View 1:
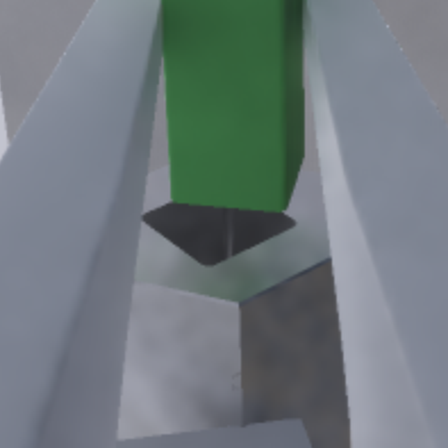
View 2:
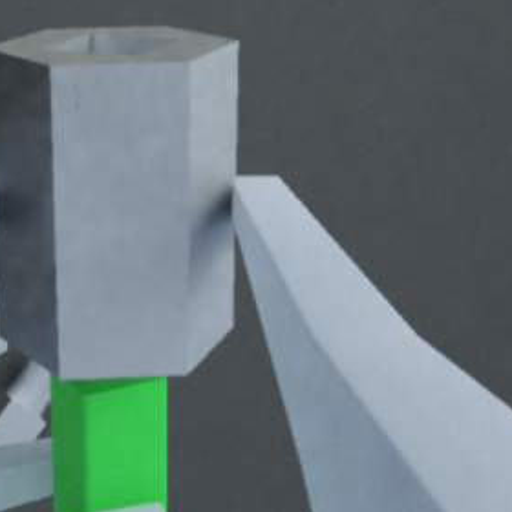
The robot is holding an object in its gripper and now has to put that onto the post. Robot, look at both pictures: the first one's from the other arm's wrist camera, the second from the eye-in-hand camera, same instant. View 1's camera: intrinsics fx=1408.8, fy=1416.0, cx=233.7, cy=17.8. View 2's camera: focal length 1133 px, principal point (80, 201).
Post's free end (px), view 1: (239, 176)
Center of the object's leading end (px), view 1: (218, 220)
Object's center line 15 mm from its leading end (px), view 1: (222, 329)
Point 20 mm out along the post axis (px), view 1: (244, 325)
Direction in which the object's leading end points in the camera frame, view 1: [-0.03, -0.91, -0.42]
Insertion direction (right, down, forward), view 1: [-0.03, -0.91, -0.42]
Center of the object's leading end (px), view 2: (115, 333)
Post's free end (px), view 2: (106, 368)
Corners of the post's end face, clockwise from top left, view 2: (47, 358), (129, 342), (169, 377), (82, 396)
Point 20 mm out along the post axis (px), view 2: (104, 230)
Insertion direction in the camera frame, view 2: [0.02, 0.96, 0.29]
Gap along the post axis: 6.2 mm
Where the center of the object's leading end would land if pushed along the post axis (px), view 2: (116, 375)
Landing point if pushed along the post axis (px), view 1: (216, 173)

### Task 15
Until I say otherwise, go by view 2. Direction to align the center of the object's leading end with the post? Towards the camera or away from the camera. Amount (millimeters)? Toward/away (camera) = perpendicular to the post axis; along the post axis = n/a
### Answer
2.3 mm away

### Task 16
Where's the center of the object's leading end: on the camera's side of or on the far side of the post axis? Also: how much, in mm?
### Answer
2.3 mm to the camera's side
